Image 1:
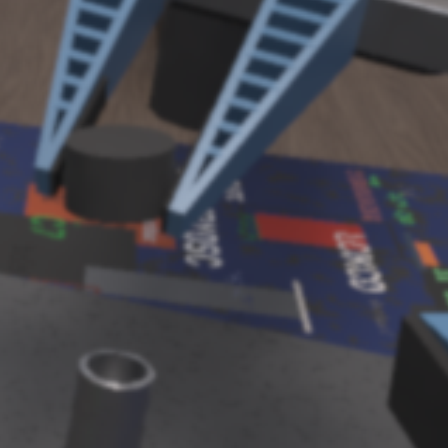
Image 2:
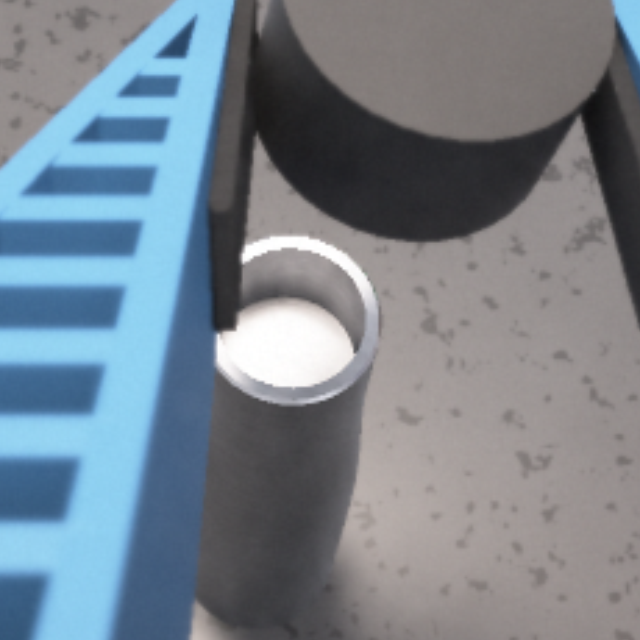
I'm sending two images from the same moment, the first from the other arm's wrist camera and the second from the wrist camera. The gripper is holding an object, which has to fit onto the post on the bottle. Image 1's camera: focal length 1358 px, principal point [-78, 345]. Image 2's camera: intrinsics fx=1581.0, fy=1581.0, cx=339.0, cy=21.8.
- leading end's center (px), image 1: [116, 206]
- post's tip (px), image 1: [116, 367]
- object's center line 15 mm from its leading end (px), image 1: [119, 145]
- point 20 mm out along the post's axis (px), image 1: [128, 296]
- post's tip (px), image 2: [291, 315]
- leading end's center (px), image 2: [402, 103]
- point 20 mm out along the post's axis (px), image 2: [304, 227]
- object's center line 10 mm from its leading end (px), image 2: [430, 36]
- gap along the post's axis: 42.4 mm
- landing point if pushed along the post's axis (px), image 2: [353, 316]
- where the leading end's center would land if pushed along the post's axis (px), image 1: [92, 361]
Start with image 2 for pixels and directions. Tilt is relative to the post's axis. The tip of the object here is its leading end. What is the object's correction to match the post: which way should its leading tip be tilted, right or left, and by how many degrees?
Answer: Right, 6 degrees
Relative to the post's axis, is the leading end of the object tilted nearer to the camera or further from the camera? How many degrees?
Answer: nearer, 1°
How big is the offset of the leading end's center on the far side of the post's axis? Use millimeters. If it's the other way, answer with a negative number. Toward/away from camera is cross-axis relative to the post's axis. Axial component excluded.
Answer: +1.2
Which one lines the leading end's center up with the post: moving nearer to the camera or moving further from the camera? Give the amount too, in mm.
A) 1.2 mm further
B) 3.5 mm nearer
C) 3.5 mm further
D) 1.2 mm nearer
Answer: D
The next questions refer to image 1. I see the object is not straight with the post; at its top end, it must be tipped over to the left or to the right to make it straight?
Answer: It must be tipped to the right.
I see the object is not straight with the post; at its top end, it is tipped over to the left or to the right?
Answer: It is tipped to the left.
